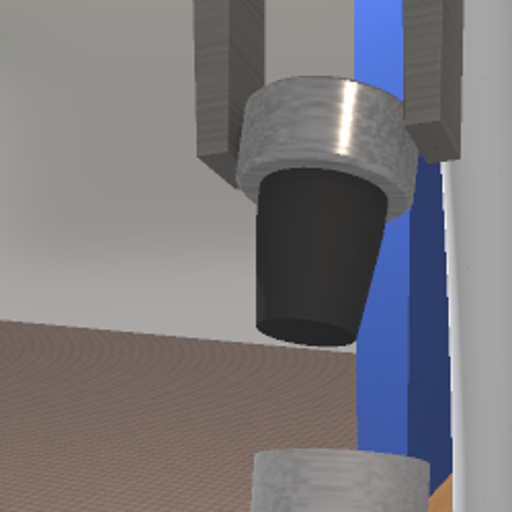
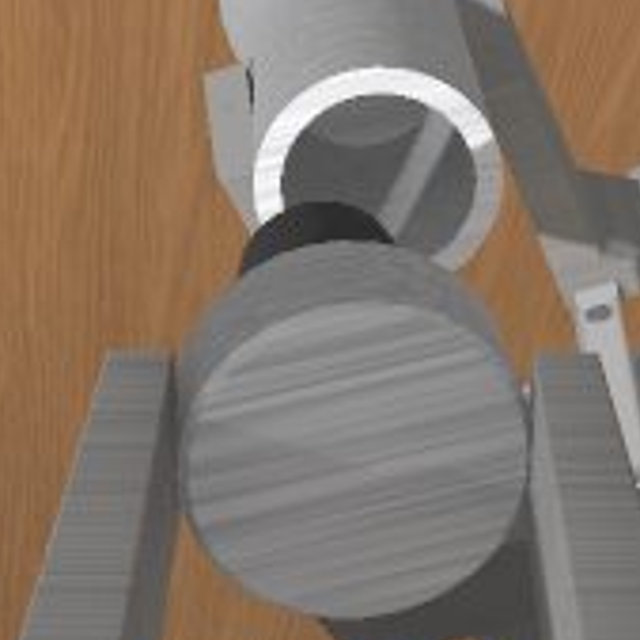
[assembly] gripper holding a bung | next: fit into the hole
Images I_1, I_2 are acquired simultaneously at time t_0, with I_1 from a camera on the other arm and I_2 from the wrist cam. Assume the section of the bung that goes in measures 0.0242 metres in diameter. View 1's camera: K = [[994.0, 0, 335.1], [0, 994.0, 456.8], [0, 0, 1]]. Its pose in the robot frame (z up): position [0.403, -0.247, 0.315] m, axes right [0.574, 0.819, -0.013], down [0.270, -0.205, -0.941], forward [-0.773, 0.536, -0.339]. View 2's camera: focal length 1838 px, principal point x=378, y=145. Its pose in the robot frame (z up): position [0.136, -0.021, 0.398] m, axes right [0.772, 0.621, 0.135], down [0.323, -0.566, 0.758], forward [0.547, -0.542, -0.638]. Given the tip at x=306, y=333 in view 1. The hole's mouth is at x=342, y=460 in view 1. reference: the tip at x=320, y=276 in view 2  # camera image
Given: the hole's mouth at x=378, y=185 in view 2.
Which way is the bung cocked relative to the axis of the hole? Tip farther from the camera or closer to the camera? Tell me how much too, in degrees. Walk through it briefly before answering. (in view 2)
If it were straight, the bung would be seen about 27° from end-on
It's seen about 26° from end-on
Its back end leans 27 - 26 = 1° closer to the camera, so its tip points farther from the camera
=> 1 degree farther
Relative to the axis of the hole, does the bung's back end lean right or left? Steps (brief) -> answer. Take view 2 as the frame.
Tip at x=320, y=276
30 mm back along its center line: x=346, y=405
If it were straight, that would be at x=329, y=416
The difference has a component of 17.4 px right
At about 10.07 px/mm, that's 17.4 / 10.07 = 1.7 mm
Its back end leans asin(1.7 / 30) = 3° that way, so its tip points left
=> Right
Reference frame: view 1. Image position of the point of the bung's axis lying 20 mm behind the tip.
x=319, y=230
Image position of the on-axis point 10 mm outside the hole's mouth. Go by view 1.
x=345, y=406
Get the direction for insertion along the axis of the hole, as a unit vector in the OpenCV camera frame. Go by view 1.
[-0.06, 0.99, -0.12]
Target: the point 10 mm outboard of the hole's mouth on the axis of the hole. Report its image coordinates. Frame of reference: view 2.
x=383, y=219
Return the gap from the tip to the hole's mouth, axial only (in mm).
23.6
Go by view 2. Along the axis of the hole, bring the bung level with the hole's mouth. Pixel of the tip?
x=314, y=190
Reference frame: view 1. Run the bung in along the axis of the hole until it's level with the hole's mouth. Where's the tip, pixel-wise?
x=298, y=459
